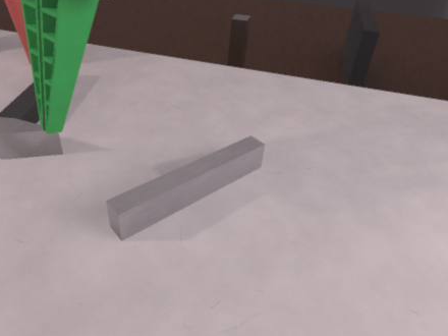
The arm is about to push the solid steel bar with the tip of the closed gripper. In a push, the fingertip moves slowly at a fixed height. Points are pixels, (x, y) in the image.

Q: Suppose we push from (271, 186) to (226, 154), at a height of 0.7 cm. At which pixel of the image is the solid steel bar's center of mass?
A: (194, 181)

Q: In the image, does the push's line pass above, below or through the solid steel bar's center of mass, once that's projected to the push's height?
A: Above it

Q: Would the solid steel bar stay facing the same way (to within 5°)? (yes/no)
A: no
